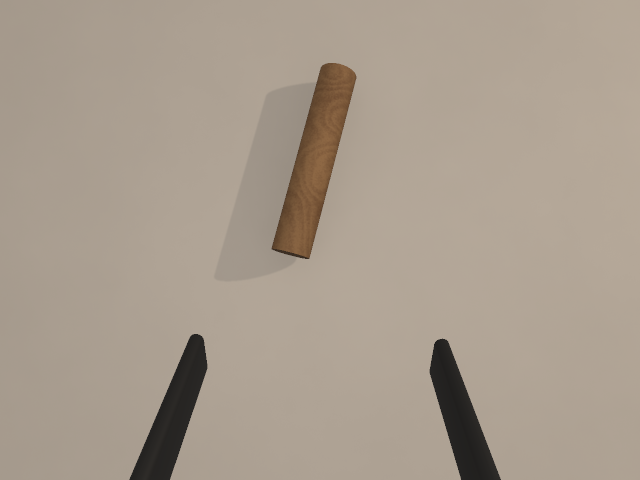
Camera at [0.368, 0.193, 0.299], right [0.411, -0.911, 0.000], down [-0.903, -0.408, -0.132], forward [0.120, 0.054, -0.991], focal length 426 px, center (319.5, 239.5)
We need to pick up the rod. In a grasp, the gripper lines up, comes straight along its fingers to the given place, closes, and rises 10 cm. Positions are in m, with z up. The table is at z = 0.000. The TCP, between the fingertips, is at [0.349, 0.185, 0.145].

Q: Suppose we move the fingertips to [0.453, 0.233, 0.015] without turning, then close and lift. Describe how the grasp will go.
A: It's held firmly, and lifts cleanly.
